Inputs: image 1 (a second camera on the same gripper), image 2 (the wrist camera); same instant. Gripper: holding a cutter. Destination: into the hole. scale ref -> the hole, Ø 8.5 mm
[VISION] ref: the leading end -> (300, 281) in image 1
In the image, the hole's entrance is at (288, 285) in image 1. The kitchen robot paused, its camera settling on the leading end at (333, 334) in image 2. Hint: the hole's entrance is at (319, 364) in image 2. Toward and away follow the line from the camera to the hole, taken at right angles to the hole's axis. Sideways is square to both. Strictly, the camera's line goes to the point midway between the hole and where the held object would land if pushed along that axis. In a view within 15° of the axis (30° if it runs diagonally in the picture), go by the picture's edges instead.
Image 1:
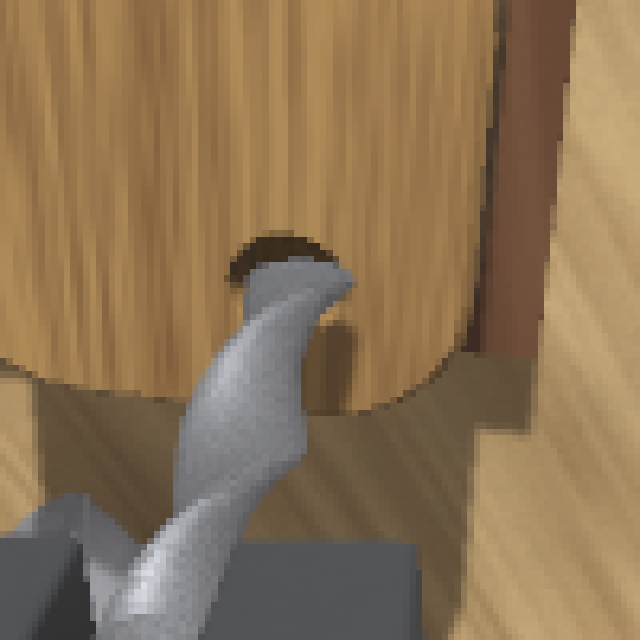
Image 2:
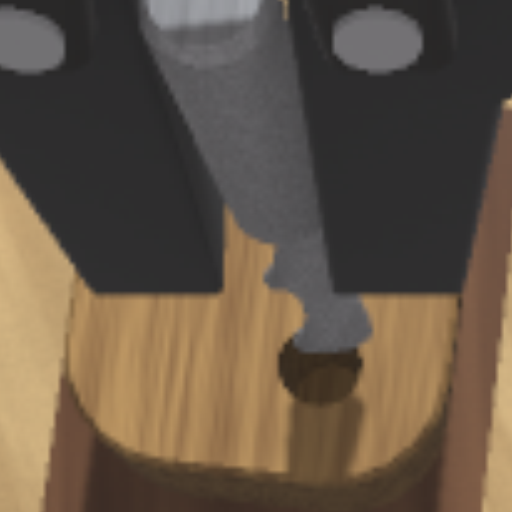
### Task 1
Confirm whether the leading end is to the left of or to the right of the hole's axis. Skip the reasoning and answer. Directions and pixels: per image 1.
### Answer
Right

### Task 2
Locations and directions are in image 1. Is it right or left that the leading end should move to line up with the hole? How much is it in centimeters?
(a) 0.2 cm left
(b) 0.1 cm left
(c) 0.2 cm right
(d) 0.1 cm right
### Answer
b

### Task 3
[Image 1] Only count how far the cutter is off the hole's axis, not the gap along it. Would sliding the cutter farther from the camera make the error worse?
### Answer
No

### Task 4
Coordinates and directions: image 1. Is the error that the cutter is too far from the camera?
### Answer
No
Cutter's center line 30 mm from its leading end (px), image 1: (196, 572)
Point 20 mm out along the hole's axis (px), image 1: (234, 460)
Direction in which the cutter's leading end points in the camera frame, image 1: [0.04, -0.61, 0.79]
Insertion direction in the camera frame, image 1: [0.01, -0.61, 0.79]
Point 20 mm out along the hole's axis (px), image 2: (300, 306)
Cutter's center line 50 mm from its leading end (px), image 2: (253, 123)
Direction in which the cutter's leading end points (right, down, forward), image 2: [0.03, 0.11, 0.99]
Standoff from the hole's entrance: 0.3 cm
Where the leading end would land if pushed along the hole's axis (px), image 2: (335, 343)
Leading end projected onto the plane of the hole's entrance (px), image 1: (307, 258)

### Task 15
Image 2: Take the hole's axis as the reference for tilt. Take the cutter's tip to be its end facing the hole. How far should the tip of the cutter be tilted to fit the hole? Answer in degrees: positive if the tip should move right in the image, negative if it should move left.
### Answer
-2°

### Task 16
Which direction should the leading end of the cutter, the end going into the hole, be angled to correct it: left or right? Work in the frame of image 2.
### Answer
left
